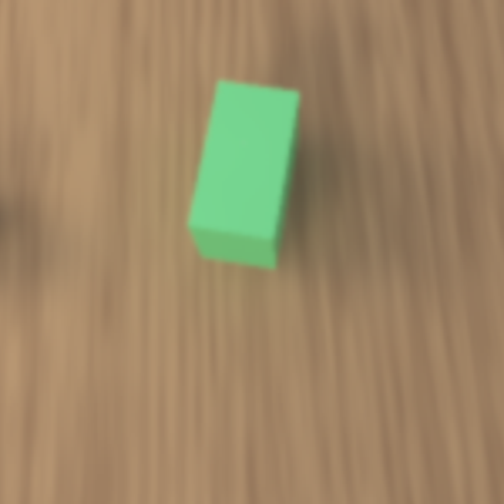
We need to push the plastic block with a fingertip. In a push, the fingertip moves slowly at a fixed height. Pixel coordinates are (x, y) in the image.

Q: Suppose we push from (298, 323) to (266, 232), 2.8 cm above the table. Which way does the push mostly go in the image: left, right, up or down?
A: up

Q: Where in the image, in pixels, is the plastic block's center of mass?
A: (248, 178)

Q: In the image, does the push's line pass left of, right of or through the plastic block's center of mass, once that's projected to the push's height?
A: Through it

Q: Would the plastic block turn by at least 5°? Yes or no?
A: No
